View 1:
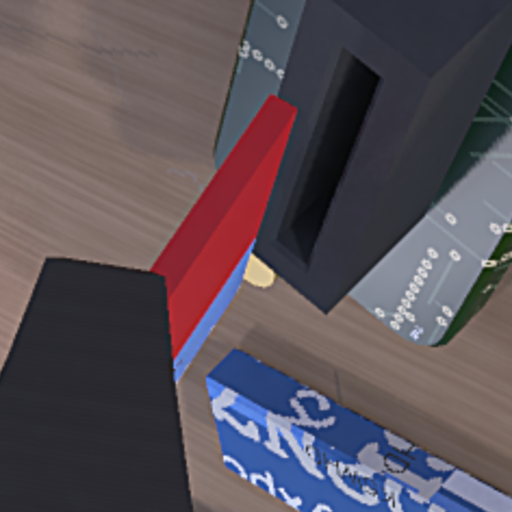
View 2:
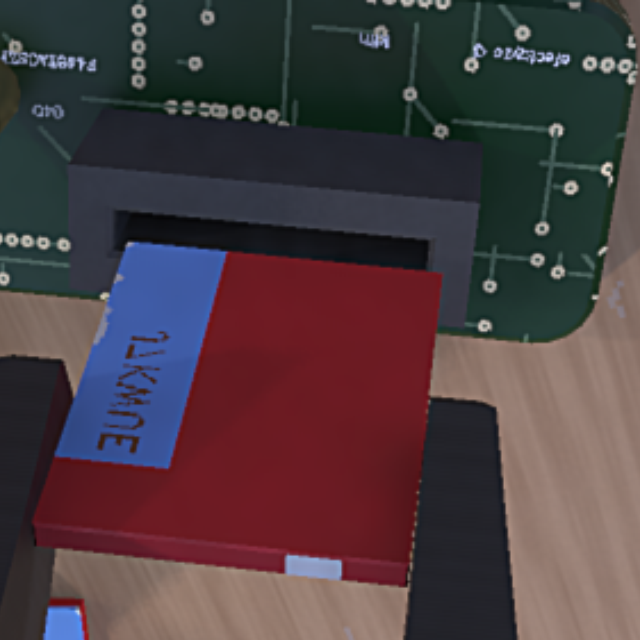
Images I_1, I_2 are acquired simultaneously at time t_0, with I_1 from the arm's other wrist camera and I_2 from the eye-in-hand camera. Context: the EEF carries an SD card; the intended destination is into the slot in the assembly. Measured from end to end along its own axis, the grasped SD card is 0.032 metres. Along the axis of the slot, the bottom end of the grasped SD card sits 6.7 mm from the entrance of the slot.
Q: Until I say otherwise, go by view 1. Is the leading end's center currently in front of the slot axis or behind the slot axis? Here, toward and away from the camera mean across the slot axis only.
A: in front
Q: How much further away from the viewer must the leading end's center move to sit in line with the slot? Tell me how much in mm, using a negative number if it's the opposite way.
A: 1.5
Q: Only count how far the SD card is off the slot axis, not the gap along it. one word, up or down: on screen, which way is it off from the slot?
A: up
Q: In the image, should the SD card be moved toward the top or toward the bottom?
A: Bottom
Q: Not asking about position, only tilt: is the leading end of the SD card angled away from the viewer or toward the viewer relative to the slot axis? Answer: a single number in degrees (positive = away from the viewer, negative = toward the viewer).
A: 3
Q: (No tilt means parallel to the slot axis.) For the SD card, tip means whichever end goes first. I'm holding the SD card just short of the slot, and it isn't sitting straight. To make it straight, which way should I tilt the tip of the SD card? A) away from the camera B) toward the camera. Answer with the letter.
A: B
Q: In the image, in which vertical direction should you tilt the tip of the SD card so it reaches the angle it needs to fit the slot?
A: Down
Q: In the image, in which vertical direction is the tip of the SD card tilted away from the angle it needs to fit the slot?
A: Up
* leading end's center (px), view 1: [255, 197]
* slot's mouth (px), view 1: [319, 169]
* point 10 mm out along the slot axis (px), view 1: [235, 249]
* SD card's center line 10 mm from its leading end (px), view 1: [188, 297]
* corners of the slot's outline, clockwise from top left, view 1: [339, 49], [377, 79], [303, 268], [272, 242]
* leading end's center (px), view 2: [284, 267]
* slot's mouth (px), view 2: [268, 247]
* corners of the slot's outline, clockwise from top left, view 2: [111, 211], [429, 241], [425, 283], [112, 252]
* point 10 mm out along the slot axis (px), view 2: [252, 298]
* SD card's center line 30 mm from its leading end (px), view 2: [224, 535]
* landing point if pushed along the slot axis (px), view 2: [294, 234]
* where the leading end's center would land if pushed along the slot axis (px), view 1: [311, 143]
